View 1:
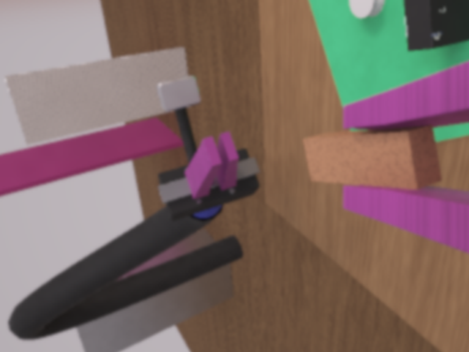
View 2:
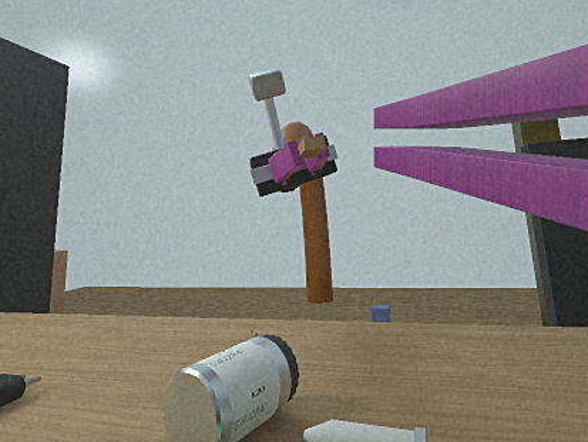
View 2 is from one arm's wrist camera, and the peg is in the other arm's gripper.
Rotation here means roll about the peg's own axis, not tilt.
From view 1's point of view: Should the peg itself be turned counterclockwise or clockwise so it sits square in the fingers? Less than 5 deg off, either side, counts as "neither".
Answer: Clockwise

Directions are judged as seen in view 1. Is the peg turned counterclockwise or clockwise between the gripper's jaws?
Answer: Counterclockwise
